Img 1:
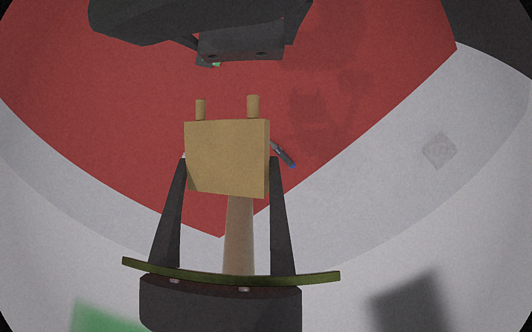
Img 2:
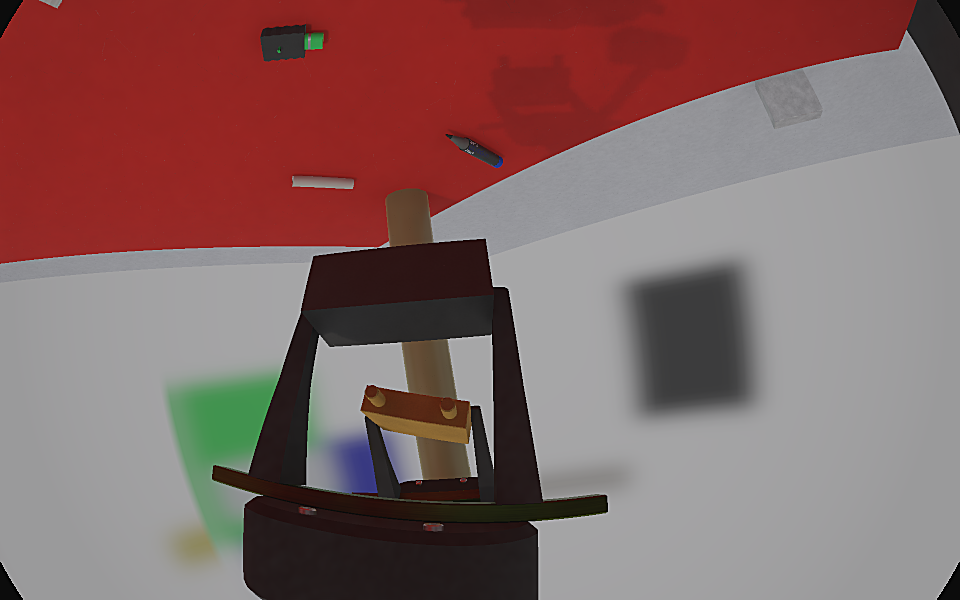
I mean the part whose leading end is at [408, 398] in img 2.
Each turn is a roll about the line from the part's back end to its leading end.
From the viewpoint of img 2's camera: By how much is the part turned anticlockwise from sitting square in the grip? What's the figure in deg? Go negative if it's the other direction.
-13

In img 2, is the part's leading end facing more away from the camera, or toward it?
toward

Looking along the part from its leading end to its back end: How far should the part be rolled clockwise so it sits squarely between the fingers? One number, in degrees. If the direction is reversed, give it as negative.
-13

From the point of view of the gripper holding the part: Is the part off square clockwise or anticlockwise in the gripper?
anticlockwise
